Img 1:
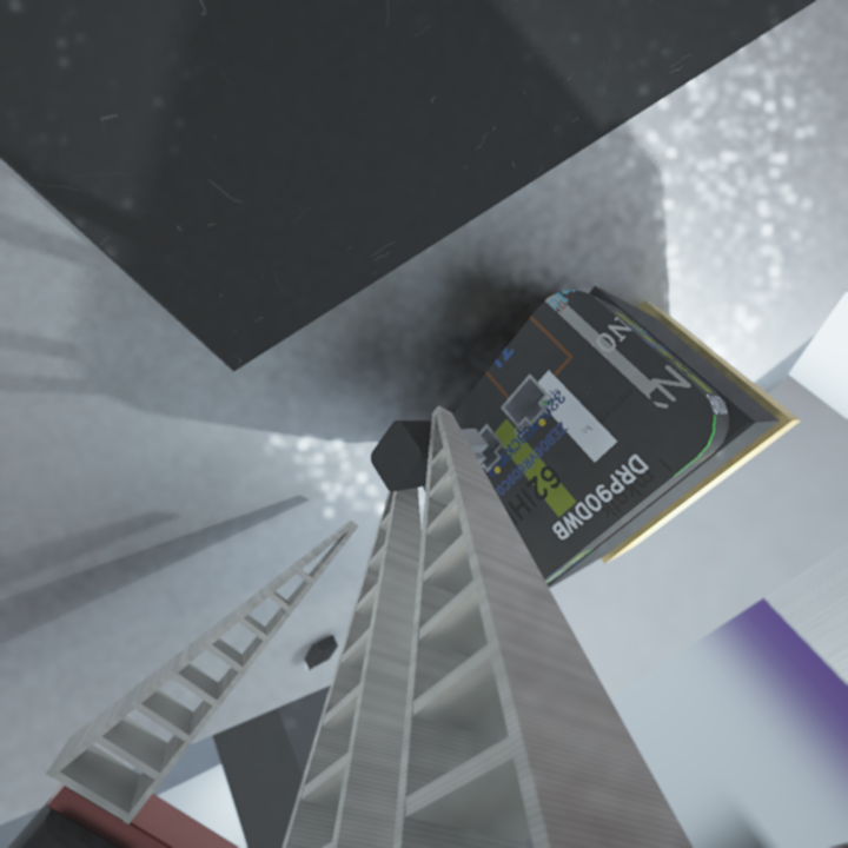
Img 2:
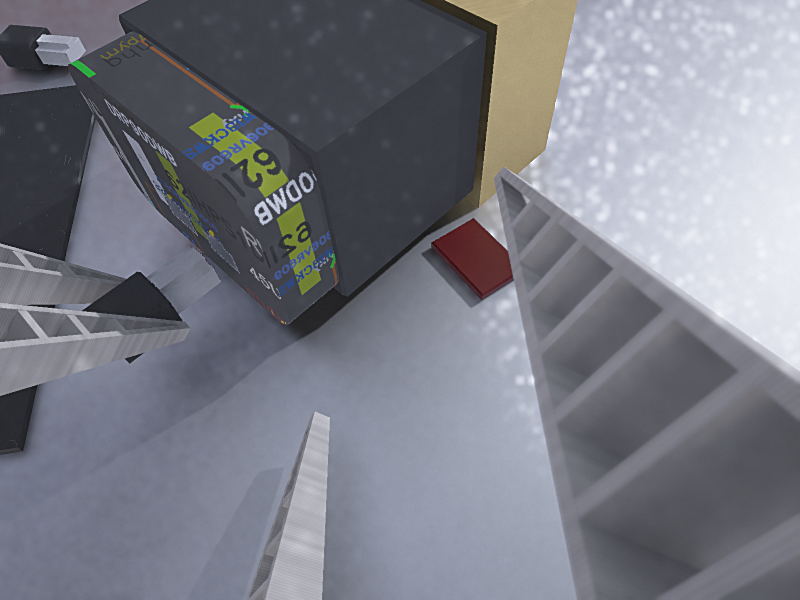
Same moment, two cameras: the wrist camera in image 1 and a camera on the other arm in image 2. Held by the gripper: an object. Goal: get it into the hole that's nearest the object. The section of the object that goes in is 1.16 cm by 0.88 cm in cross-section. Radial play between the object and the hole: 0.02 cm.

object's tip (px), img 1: (471, 449)
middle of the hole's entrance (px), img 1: (481, 449)
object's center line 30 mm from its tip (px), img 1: (401, 455)
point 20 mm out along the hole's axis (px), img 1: (440, 452)
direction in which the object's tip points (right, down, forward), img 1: [0.67, -0.01, 0.74]
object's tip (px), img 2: (205, 263)
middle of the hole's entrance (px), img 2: (221, 251)
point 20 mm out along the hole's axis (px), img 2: (163, 294)
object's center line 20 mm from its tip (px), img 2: (146, 307)
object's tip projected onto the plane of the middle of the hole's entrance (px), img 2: (221, 252)
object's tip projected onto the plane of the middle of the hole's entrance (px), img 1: (481, 448)
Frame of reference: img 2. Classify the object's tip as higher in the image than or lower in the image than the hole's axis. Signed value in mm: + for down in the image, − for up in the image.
0.0
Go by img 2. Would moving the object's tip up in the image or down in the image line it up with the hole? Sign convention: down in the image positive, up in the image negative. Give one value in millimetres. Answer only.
0.0
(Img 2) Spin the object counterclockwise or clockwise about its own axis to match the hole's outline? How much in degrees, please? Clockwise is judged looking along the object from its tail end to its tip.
0.0°
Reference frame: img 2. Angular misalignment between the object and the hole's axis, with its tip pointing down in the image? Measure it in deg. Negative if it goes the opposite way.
-0.3
